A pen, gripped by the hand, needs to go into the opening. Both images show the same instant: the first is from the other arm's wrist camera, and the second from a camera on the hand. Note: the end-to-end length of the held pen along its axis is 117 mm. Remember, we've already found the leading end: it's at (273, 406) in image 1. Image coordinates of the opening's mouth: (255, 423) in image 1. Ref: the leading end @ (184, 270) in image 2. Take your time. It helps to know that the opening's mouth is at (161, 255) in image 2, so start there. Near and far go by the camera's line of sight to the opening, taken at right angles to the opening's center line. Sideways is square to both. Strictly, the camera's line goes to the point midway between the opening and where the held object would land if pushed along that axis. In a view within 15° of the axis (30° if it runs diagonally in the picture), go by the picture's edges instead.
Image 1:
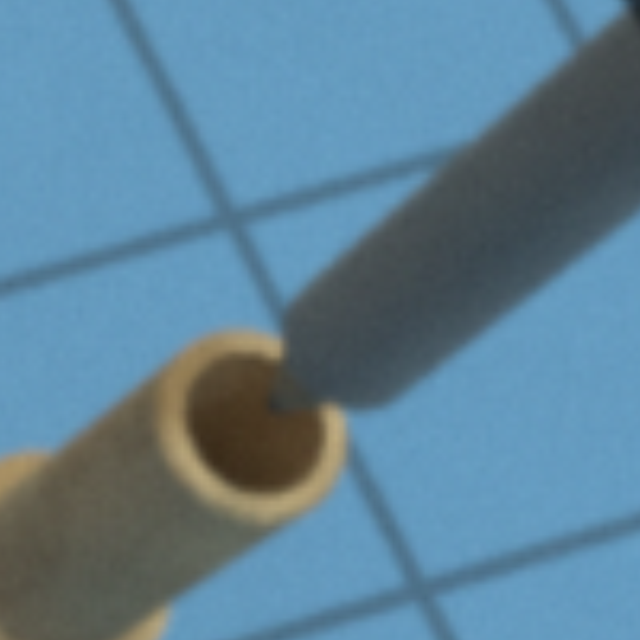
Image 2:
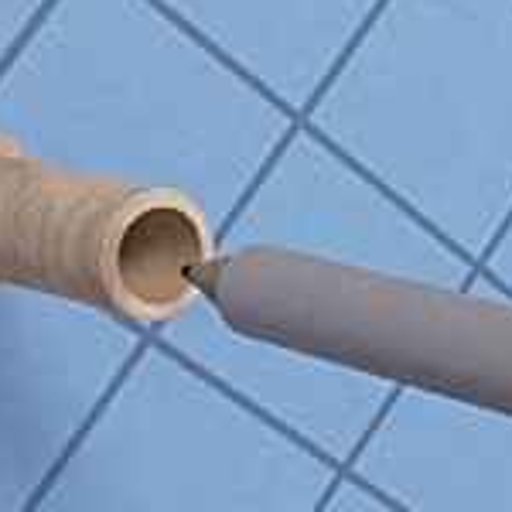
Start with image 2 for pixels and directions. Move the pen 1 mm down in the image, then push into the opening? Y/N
No. That move goes the wrong way. Move the pen 1 mm up in the image. Then push it straight in.
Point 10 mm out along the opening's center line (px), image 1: (336, 364)
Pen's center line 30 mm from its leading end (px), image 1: (525, 199)
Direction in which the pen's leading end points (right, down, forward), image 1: [-0.18, 0.32, 0.93]
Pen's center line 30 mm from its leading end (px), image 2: (423, 336)
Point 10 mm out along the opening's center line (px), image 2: (235, 273)
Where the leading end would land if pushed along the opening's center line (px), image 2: (156, 263)
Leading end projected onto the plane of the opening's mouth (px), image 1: (243, 427)
